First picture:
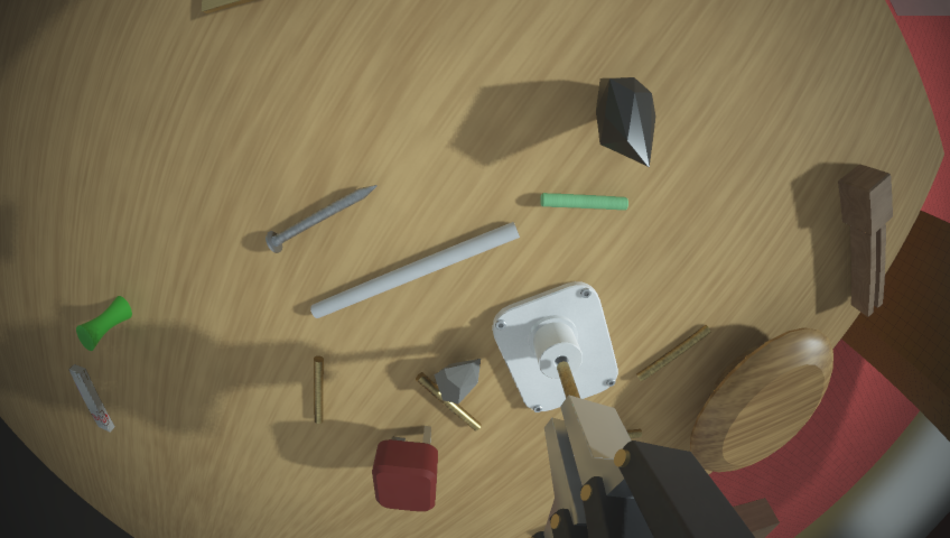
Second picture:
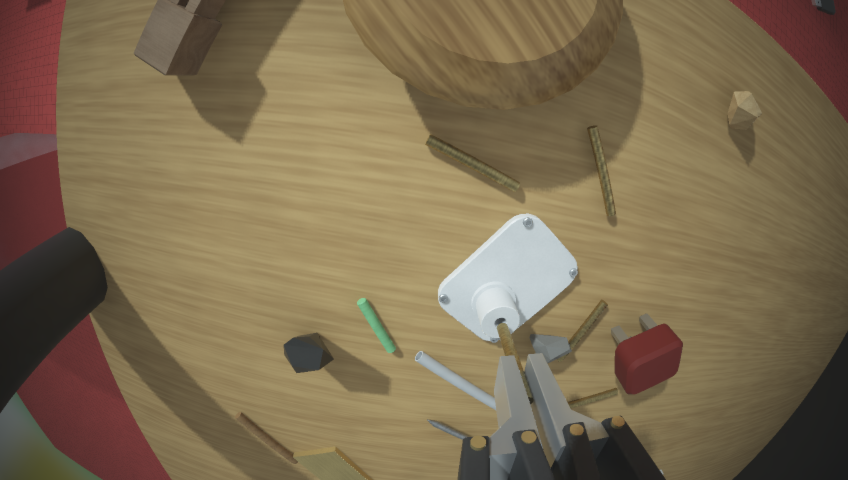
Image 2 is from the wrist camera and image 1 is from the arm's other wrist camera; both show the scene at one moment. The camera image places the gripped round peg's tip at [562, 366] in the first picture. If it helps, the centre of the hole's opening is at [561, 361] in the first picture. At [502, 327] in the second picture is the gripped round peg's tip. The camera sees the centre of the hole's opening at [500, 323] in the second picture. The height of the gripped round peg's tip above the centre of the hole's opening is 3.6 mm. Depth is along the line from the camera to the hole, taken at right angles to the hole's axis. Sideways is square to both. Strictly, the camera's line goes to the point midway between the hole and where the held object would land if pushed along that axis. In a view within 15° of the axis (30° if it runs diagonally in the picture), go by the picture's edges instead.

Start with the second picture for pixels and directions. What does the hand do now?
It's lined up and straight, so guide it straight in.
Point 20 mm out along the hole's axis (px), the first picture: [571, 391]
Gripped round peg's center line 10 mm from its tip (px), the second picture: [506, 340]
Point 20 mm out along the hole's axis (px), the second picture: [509, 349]
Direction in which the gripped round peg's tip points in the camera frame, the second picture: [-0.01, -0.38, 0.92]
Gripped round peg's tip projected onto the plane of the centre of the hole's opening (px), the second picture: [500, 323]
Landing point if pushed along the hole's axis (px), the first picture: [561, 361]
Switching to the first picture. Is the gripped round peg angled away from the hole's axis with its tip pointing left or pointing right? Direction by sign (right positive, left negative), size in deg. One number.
0
